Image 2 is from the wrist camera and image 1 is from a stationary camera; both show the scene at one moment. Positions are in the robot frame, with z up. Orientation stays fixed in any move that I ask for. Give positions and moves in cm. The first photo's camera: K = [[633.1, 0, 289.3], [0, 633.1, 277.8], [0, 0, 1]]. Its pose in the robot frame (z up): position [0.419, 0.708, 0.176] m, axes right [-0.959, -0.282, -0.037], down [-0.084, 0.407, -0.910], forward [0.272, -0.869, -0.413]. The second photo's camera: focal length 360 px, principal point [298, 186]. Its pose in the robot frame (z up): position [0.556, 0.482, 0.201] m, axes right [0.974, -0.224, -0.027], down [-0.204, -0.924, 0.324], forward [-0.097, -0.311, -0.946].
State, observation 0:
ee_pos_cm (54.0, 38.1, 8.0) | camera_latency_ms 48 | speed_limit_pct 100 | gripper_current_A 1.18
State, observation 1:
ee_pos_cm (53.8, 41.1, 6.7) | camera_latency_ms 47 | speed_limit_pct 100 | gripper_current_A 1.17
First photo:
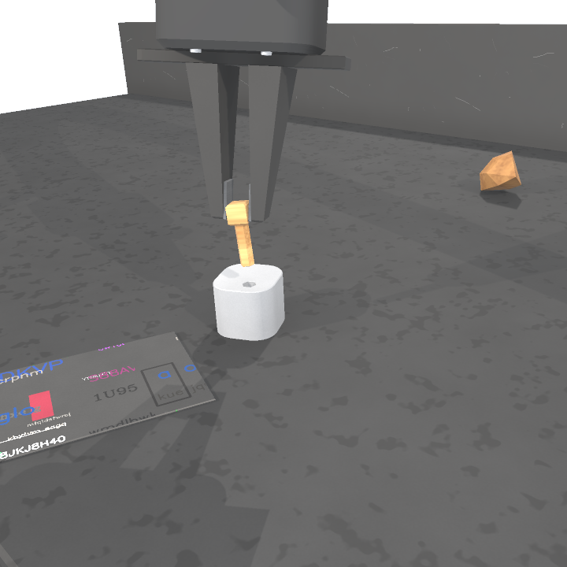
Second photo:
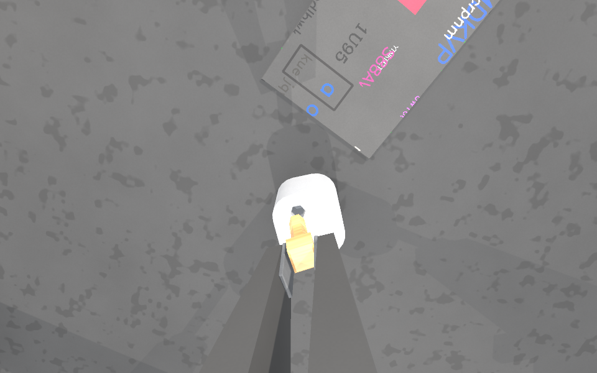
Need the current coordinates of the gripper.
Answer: (53.8, 41.1, 6.7)
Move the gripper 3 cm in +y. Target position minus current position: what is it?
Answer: (0.0, 3.0, 0.0)
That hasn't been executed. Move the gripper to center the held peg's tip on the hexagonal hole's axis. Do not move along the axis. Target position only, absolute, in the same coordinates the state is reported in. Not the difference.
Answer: (53.8, 41.0, 6.7)
